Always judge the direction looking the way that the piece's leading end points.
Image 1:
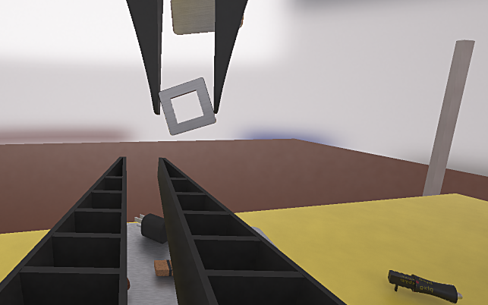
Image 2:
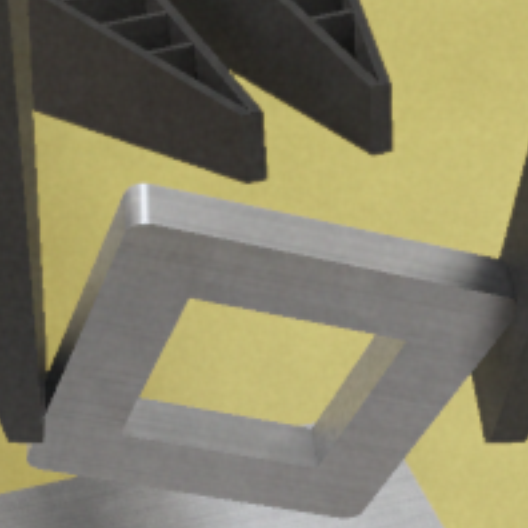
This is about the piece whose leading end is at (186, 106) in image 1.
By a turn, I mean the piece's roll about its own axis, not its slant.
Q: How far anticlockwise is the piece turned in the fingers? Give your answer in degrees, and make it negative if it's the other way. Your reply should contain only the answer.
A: -17
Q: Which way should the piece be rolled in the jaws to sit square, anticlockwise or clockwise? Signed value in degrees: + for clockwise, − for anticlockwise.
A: -17
